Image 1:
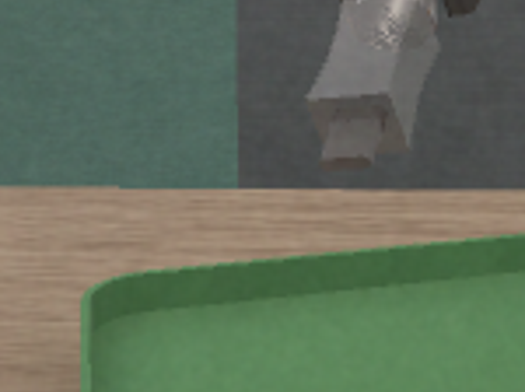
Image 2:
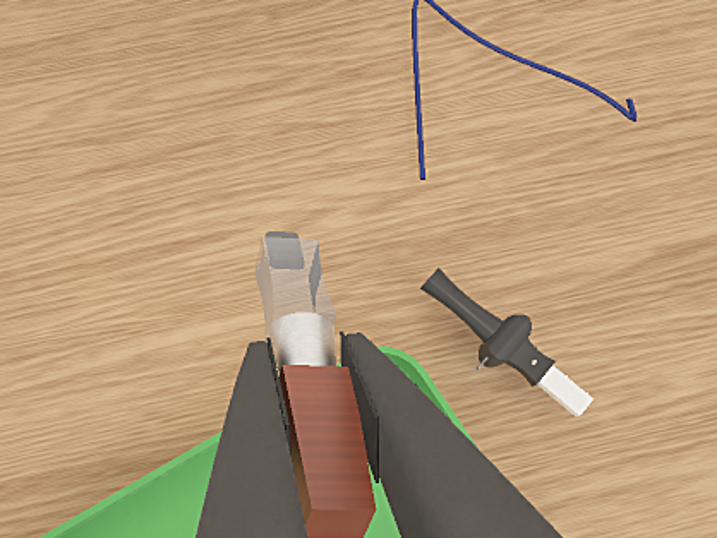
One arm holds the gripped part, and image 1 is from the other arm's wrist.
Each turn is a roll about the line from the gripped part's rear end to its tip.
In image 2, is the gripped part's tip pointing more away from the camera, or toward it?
Away

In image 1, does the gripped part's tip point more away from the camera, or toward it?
Toward
